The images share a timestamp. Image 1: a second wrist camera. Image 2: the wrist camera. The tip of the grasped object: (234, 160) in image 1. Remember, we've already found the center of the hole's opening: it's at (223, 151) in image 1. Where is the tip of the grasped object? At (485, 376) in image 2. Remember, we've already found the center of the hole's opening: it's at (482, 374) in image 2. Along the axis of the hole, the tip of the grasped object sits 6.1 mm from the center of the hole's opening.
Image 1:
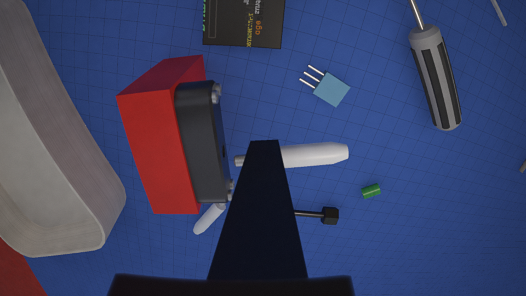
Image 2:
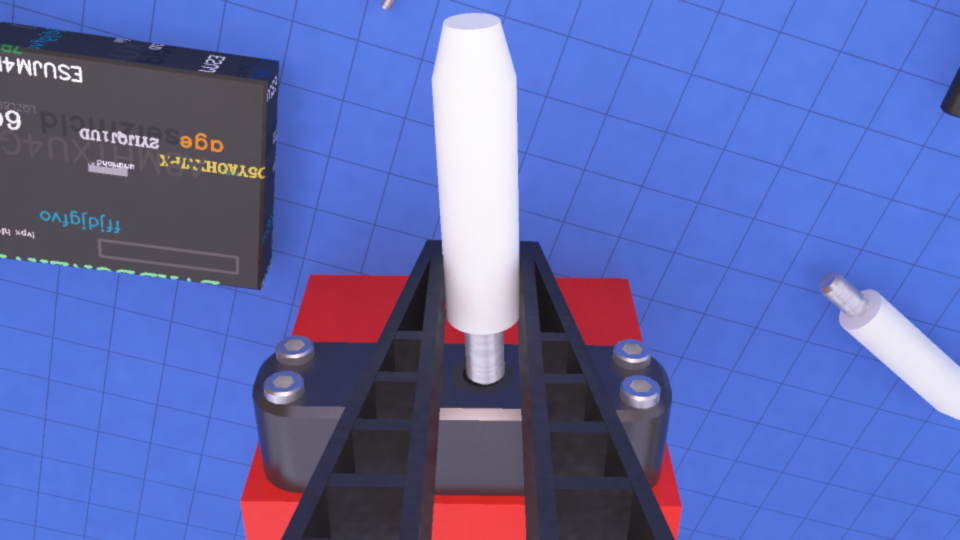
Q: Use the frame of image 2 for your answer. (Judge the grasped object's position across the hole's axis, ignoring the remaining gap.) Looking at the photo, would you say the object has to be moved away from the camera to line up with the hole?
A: Yes
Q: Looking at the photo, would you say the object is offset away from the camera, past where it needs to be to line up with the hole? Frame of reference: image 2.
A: No
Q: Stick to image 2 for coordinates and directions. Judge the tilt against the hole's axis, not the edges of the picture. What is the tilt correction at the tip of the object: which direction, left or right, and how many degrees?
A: Left, 2°
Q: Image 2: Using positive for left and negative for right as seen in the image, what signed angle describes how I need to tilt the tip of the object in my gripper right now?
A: 2°
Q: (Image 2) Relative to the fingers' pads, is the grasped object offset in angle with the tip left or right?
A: right
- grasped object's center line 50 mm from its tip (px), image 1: (342, 151)
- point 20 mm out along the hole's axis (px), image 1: (264, 149)
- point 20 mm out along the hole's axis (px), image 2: (484, 264)
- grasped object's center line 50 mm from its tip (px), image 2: (472, 39)
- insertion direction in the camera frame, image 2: [-0.01, 0.86, 0.51]
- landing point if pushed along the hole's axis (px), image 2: (485, 409)
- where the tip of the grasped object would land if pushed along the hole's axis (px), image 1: (221, 161)
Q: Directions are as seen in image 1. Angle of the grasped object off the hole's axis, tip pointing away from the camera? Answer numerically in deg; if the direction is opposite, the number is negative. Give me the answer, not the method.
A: +1
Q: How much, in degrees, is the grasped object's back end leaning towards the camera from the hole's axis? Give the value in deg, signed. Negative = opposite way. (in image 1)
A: +1
